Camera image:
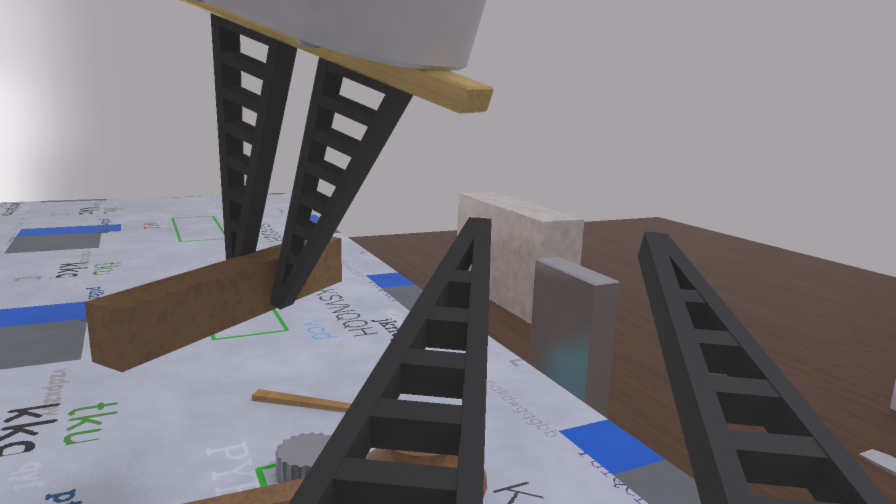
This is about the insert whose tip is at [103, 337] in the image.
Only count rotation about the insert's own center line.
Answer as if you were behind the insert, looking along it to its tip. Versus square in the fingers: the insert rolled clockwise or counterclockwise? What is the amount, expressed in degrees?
17.0 degrees clockwise

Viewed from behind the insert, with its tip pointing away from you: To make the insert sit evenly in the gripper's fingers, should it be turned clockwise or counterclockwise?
counterclockwise

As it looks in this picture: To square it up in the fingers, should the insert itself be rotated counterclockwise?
no

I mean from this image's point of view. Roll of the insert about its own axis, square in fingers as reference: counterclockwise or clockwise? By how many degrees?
17.0 degrees counterclockwise
